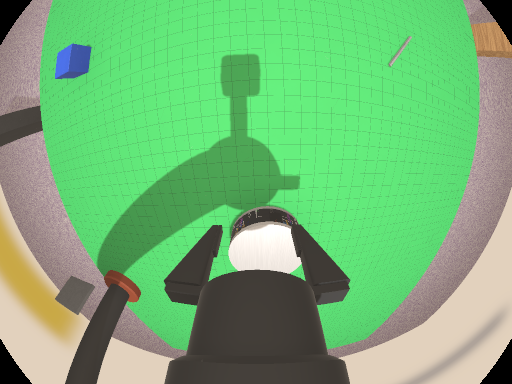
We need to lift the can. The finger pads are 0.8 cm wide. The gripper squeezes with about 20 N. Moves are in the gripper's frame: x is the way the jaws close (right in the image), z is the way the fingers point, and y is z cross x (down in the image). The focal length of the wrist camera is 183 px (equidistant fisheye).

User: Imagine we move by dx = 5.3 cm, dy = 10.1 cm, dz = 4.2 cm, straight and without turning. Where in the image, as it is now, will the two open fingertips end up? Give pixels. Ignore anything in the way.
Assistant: (278, 271) and (317, 268)

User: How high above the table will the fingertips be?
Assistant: 2.4 cm

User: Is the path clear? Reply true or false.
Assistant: false

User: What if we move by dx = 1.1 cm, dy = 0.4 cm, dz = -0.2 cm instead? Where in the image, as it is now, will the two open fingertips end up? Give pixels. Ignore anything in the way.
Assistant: (236, 234) and (304, 233)

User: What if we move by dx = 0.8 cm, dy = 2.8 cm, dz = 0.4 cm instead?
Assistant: (236, 251) and (296, 250)

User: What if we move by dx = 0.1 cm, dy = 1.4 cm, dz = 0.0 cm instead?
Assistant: (225, 242) and (290, 242)
